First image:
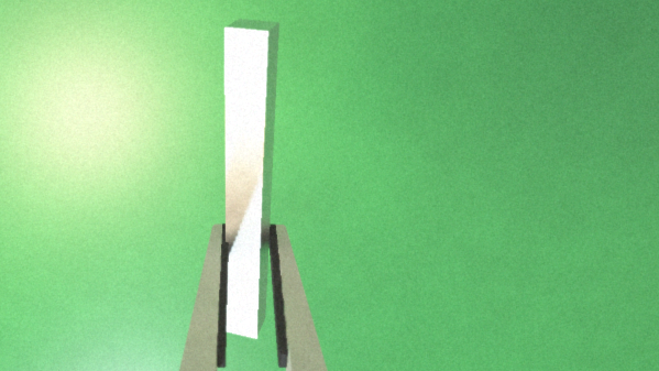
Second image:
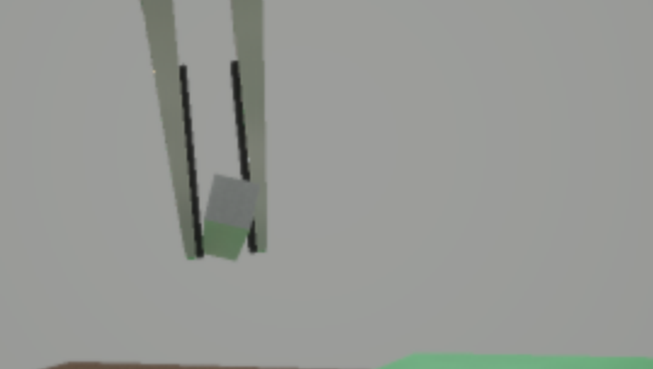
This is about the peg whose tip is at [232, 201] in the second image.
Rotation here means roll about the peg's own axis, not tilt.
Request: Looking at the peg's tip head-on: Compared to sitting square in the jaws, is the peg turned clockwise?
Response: yes
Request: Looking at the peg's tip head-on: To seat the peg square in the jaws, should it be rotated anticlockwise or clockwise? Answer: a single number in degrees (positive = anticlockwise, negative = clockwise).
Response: 18
